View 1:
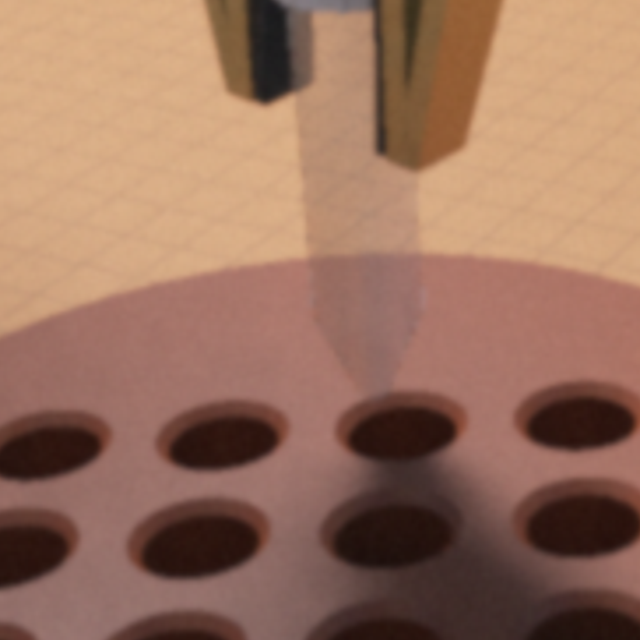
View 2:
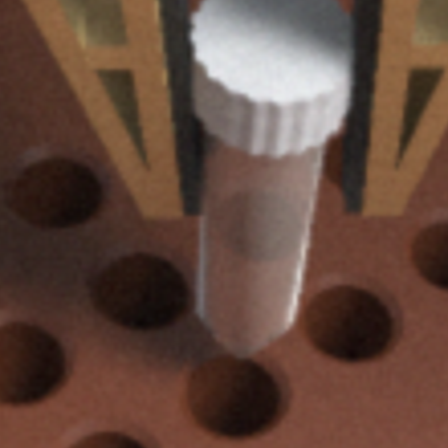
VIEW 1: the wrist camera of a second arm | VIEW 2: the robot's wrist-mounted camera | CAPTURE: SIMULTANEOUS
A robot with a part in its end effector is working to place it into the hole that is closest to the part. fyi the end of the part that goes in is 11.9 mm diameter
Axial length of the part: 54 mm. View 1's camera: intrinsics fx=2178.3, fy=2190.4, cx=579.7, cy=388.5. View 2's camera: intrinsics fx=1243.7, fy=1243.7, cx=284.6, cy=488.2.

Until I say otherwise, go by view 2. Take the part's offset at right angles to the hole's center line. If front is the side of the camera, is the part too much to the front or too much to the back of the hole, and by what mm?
Too much to the back, 3.2 mm.
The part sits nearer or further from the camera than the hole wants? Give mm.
Further, 3.2 mm.
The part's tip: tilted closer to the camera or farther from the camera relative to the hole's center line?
farther
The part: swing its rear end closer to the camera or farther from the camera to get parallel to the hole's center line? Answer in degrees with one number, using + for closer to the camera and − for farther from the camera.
-2
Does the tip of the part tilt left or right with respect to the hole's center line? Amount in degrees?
2° right
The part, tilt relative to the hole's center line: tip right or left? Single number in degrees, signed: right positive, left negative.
+2
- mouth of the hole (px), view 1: (401, 425)
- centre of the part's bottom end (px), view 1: (374, 395)
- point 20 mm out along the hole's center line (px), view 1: (383, 265)
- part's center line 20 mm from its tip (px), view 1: (363, 230)
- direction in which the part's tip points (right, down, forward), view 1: [0.01, 0.86, 0.51]
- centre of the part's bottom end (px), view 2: (241, 348)
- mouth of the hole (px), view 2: (234, 390)
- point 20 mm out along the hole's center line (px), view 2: (248, 303)
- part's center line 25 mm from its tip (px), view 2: (254, 231)
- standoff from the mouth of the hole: 5.3 mm
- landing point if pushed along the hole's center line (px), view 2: (237, 369)
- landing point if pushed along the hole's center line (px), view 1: (379, 436)
